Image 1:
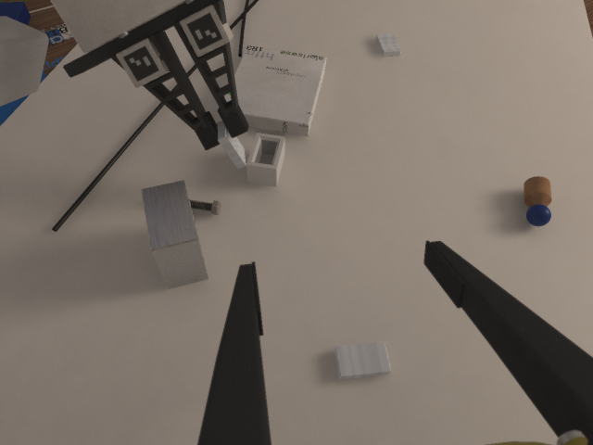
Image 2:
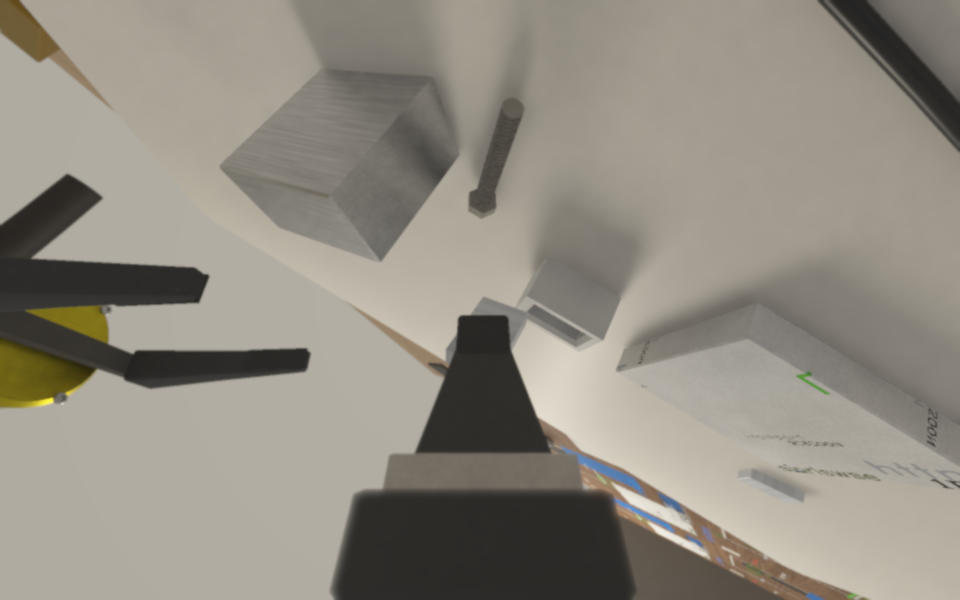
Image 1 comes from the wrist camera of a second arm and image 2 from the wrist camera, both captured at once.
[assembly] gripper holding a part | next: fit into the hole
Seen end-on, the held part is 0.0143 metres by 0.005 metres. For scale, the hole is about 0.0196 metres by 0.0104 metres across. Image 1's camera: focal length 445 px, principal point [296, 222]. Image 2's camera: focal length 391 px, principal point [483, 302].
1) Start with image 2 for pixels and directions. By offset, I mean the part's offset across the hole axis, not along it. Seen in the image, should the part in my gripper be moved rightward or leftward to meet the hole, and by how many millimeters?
Rightward, 16 mm

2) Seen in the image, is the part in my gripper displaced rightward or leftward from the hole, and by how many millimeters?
Leftward, 16 mm

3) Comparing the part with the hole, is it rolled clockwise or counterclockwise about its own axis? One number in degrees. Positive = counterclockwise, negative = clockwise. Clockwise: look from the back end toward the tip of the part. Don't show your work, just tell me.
18.5

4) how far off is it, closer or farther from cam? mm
closer, 13 mm

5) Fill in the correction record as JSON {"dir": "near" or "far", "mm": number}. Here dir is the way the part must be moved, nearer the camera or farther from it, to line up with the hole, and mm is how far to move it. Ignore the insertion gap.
{"dir": "far", "mm": 13}

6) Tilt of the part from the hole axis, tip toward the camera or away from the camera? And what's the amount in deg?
Away, 22.5°

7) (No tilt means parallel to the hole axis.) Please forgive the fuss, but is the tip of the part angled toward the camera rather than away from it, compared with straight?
No

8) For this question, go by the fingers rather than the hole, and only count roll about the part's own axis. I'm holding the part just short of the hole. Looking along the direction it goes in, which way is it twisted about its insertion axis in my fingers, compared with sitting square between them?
Clockwise

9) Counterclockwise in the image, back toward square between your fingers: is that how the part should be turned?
Yes

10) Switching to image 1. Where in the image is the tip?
[241, 159]

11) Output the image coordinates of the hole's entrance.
[266, 150]

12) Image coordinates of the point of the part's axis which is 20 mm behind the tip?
[224, 134]

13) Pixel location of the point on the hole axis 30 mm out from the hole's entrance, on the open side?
[265, 111]

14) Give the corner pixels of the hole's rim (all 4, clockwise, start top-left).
[261, 137], [277, 140], [271, 163], [254, 160]

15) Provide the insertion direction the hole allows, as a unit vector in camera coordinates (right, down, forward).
[-0.04, 0.58, 0.82]

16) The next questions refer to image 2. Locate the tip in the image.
[505, 309]

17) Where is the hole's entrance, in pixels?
[554, 325]

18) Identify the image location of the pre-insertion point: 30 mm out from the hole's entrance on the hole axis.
[514, 408]

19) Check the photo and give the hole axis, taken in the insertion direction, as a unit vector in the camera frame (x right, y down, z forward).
[0.47, -0.80, 0.36]

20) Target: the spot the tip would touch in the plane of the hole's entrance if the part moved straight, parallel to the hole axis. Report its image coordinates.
[517, 287]

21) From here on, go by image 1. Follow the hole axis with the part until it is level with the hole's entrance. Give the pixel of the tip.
[242, 168]
